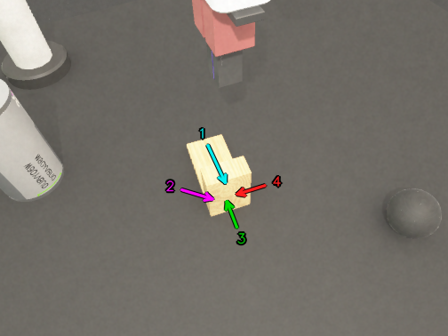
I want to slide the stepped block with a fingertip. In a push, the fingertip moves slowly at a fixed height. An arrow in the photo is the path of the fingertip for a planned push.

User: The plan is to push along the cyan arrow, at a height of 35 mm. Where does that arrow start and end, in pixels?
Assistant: From (207, 145) to (225, 182)

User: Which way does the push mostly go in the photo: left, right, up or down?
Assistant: down

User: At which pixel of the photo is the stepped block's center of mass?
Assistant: (221, 178)

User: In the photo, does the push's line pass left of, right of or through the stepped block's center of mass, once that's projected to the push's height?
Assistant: Through it

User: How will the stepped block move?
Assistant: It slides along with almost no turn.
